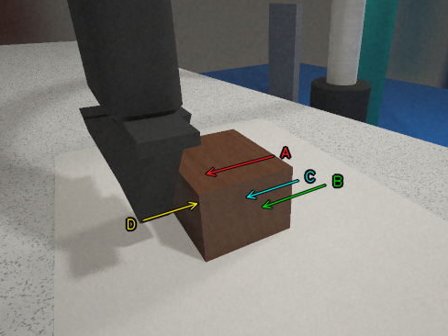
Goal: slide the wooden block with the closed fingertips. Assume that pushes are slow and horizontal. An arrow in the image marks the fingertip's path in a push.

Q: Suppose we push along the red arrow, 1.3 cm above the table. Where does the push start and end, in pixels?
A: From [273, 156] to [207, 173]

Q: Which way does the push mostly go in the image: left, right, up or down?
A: left

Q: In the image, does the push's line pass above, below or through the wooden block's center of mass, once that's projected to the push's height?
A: Above it

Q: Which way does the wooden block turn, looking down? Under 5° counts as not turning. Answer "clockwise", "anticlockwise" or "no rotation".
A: anticlockwise
